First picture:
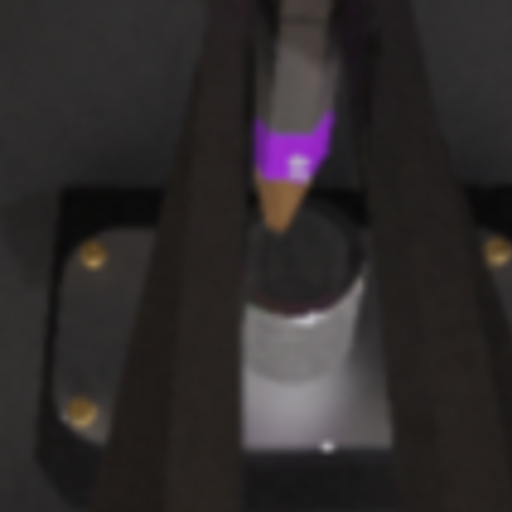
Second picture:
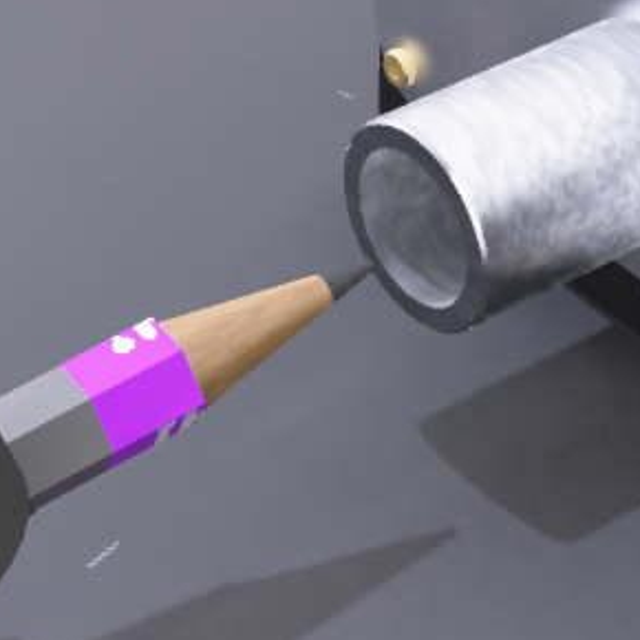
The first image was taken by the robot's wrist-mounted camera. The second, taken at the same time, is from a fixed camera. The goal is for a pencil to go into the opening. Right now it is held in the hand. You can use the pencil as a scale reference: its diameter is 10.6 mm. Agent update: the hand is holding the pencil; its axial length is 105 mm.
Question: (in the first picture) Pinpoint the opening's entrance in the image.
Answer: (294, 255)
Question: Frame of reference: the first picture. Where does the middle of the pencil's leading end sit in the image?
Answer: (275, 240)
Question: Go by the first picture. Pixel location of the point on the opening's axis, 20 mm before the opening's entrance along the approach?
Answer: (298, 195)
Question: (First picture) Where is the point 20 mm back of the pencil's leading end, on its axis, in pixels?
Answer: (284, 159)
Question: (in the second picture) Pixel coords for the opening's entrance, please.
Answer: (411, 228)
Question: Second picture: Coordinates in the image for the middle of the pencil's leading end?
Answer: (371, 264)
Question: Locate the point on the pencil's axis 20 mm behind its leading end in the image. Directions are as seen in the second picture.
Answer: (190, 361)
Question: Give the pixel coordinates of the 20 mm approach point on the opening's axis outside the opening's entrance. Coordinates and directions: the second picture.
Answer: (240, 306)
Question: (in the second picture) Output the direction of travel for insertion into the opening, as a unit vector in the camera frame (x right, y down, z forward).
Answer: [0.83, -0.35, 0.44]
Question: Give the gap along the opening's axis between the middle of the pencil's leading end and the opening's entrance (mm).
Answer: 7.3 mm
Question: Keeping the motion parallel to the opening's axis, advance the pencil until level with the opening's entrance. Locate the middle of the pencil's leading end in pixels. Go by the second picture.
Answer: (432, 236)
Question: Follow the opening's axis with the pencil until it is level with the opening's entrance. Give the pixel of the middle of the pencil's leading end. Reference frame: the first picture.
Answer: (274, 261)
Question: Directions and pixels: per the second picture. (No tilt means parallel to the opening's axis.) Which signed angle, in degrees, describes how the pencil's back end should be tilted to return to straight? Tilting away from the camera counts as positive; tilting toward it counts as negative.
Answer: -7°
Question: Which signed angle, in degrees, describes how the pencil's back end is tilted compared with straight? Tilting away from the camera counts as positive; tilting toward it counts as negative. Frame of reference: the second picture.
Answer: +7°
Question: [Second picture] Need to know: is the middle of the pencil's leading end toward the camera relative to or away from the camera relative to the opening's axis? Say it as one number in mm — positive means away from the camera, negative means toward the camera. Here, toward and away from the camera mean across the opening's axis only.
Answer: -2.9
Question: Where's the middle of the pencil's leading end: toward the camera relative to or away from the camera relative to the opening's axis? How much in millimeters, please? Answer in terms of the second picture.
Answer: toward, 2.9 mm
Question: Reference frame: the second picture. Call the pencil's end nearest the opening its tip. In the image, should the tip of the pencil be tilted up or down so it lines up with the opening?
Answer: down
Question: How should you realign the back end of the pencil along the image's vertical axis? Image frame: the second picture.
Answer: Tilt it up
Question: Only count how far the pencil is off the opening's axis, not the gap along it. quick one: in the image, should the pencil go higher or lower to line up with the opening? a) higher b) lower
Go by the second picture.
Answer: a
